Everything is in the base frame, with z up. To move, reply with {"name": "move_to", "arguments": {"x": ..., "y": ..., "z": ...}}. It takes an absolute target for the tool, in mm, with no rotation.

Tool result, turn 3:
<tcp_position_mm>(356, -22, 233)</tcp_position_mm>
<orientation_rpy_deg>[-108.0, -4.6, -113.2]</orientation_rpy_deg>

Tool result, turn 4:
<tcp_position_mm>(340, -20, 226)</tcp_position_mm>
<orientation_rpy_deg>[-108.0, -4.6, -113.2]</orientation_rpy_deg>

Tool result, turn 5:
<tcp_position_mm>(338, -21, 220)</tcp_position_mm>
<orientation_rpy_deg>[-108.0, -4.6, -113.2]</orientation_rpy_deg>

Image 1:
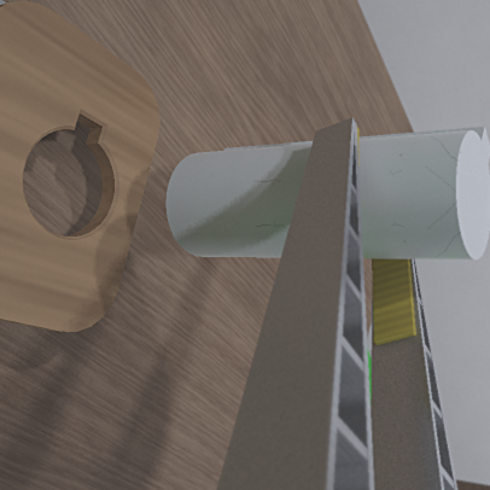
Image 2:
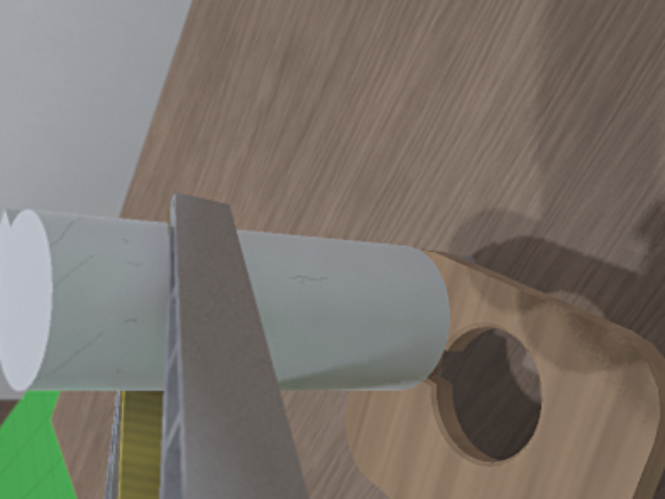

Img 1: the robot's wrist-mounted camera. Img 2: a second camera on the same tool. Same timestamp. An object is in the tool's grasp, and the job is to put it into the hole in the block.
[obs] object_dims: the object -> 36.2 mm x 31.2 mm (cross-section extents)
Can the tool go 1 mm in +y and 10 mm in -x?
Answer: {"name": "move_to", "arguments": {"x": 328, "y": -20, "z": 220}}

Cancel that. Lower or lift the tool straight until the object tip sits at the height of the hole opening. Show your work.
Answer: Now at (338, -21, 220)
Move by (0, 0, -34)
x: 338 + 0 = 338
y: -21 + 0 = -21
z: 220 - 34 = 186
So: {"name": "move_to", "arguments": {"x": 338, "y": -21, "z": 186}}

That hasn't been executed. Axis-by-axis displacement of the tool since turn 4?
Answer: (-2, -1, -6)
